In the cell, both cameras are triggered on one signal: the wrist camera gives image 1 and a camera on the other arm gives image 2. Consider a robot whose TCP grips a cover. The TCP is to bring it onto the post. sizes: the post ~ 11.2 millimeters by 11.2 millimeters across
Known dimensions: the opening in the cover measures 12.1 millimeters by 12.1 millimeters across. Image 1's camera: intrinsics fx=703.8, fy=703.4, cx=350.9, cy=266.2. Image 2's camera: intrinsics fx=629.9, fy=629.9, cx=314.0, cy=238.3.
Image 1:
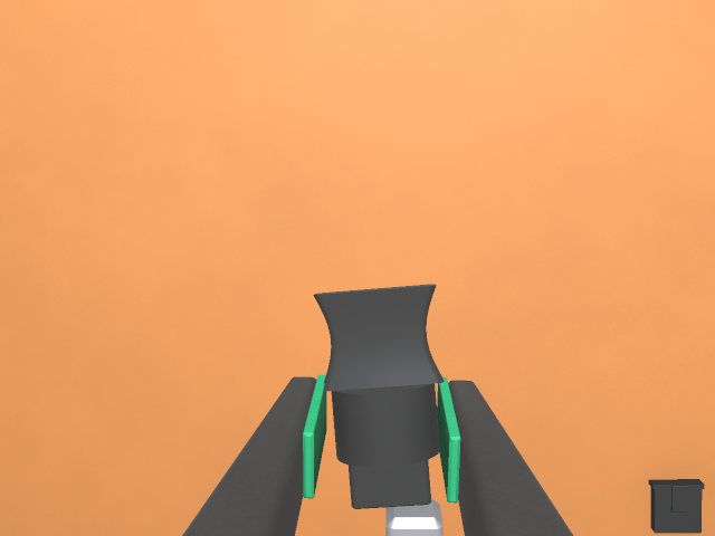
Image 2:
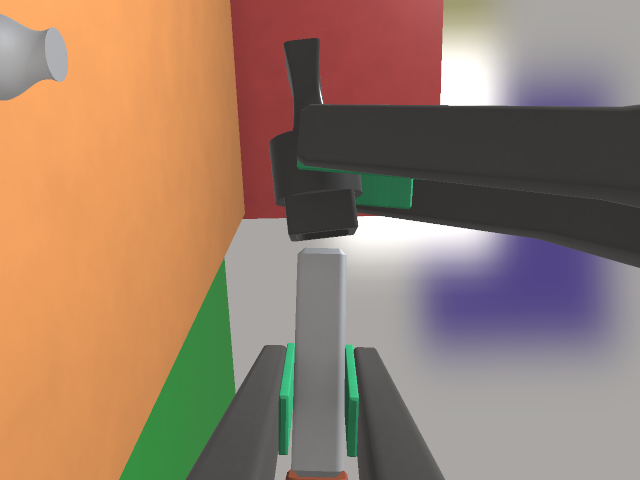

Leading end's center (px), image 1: [391, 494]
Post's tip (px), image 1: [413, 507]
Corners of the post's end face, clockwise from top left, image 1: [393, 498], [432, 498], [435, 517], [393, 517]
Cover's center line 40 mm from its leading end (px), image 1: [375, 296]
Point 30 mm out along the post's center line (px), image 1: [412, 364]
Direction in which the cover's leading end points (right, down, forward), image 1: [0.08, 1.00, 0.01]
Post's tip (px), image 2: [322, 250]
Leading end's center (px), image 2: [323, 234]
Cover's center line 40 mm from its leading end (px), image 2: [303, 67]
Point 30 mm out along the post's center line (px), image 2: [325, 128]
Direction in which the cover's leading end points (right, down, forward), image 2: [0.11, 0.99, -0.11]
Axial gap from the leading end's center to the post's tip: 3.0 mm
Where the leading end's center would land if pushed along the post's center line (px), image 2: [322, 247]
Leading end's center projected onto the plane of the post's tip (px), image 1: [391, 507]

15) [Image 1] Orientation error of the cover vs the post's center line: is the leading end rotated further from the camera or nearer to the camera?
Nearer

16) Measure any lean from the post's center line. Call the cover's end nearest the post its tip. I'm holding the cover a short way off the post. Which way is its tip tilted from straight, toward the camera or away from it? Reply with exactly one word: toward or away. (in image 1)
toward

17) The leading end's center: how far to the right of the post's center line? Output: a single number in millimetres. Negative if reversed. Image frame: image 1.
-4.4

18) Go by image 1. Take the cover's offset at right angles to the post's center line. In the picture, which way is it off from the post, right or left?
left

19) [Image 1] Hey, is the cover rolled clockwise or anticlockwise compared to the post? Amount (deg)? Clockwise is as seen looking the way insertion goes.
0 degrees

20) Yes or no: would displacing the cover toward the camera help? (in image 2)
No

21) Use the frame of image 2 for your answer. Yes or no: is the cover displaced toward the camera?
Yes
